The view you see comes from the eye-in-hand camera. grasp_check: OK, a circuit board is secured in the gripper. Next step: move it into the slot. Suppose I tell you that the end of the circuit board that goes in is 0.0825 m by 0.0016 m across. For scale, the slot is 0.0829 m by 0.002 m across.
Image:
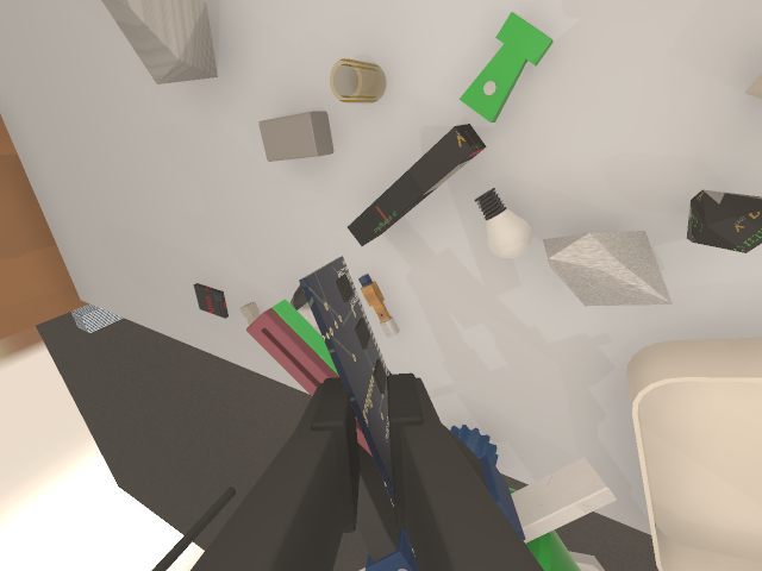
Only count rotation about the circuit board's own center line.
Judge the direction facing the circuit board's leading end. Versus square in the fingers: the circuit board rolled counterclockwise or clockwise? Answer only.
clockwise

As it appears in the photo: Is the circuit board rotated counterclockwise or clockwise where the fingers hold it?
counterclockwise

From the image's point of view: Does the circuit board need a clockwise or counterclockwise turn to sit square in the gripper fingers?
clockwise

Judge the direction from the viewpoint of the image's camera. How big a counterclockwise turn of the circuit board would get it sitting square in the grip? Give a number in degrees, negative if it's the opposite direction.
-17
